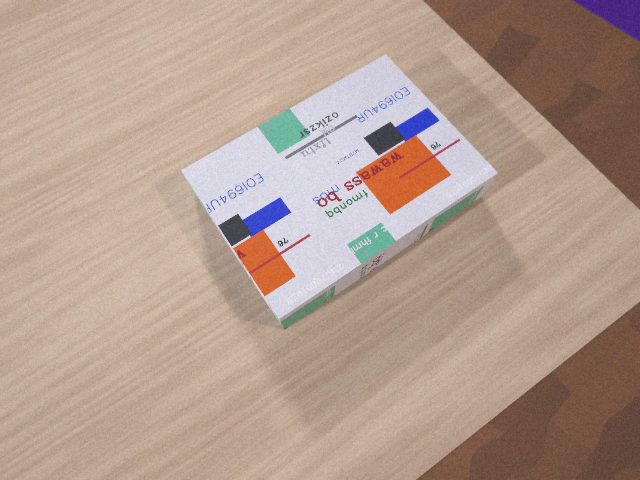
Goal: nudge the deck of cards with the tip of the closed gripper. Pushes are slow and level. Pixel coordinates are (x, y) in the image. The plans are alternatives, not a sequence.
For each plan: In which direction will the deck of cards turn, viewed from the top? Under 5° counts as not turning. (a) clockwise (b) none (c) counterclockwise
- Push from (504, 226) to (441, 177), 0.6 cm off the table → c
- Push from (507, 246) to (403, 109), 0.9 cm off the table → c
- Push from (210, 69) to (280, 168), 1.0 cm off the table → c
